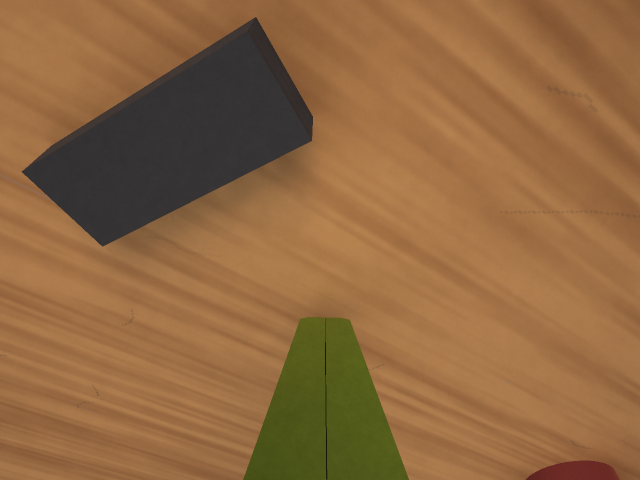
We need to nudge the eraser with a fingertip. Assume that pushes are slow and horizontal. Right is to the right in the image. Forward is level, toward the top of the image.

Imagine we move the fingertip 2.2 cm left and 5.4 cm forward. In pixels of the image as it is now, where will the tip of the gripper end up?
(211, 143)

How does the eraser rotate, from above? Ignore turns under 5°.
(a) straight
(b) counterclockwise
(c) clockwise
b
